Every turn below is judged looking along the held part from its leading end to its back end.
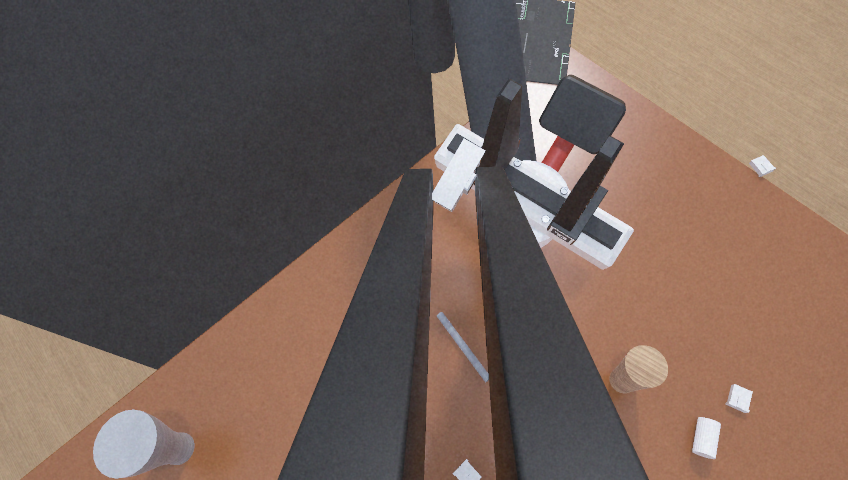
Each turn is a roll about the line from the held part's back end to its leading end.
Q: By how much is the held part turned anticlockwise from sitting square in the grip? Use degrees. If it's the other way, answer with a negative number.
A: 31
